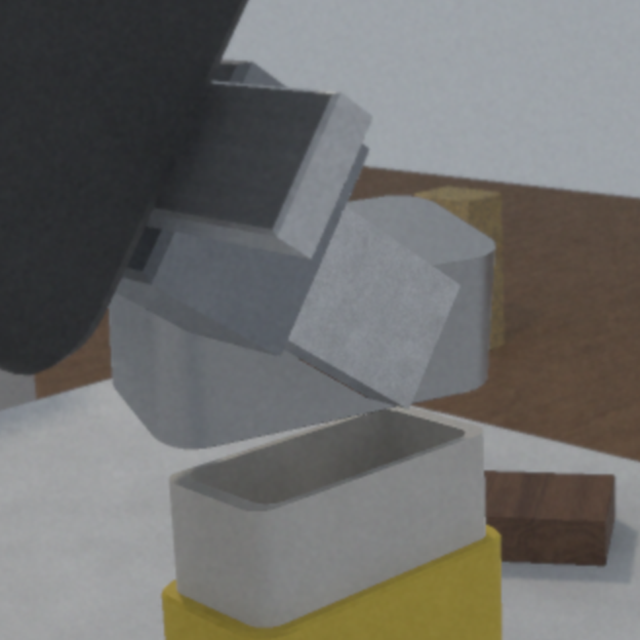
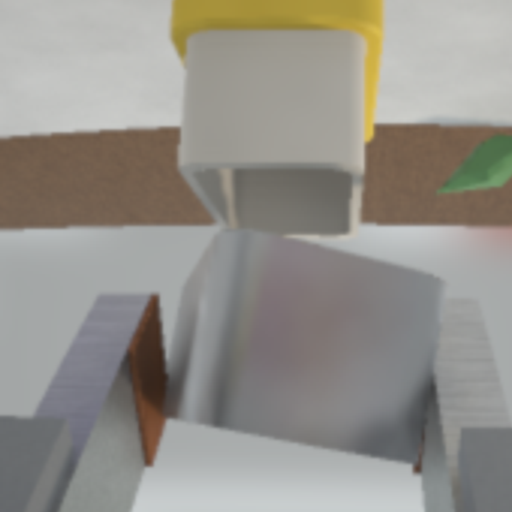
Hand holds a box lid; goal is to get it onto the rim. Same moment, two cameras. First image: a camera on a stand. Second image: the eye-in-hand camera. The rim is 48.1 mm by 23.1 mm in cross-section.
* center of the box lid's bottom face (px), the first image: (302, 379)
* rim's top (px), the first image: (331, 453)
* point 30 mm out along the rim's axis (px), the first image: (322, 263)
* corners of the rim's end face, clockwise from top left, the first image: (159, 478), (392, 402), (492, 429), (257, 515)
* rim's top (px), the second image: (282, 207)
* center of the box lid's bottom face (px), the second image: (294, 285)
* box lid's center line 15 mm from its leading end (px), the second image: (274, 389)
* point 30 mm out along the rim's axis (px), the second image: (277, 411)
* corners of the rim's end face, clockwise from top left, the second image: (173, 162), (364, 163), (357, 239), (227, 238)
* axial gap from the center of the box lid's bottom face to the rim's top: 12.1 mm
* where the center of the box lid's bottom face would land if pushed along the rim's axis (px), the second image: (296, 202)
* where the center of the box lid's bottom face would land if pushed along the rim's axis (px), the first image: (306, 455)

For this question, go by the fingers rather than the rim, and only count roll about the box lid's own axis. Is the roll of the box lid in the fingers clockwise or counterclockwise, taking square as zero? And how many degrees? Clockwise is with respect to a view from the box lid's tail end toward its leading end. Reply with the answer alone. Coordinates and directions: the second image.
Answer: 16° clockwise

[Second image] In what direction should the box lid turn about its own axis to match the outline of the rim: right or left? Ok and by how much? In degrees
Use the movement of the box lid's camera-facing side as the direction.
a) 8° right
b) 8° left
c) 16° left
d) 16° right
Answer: c

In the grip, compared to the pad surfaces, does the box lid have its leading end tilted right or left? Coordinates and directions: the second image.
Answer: right

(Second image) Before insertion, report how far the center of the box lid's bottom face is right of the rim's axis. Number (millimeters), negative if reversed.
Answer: 2.1

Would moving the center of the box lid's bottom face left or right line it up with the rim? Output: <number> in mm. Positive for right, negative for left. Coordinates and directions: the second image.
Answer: -2.1

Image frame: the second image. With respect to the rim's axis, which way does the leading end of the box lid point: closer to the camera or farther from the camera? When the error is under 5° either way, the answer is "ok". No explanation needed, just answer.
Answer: ok

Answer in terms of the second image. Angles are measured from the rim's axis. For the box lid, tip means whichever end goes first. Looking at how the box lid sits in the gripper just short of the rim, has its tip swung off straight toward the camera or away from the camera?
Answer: Its tip has swung 3° away from the camera.

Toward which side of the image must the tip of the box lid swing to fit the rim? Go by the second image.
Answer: Left

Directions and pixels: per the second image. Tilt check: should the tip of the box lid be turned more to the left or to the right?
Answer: left

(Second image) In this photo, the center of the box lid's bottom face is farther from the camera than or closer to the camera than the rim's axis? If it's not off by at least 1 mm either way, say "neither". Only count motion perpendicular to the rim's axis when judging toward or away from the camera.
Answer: closer

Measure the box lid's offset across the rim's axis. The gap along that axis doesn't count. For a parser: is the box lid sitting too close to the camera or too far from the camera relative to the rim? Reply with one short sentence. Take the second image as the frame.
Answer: It is too close to the camera.

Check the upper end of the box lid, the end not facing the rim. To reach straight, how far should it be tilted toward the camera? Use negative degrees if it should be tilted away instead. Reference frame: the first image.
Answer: -10°

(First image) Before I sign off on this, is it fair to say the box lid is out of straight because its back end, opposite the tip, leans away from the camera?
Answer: No

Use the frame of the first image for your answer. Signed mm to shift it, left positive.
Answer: -3.8 mm
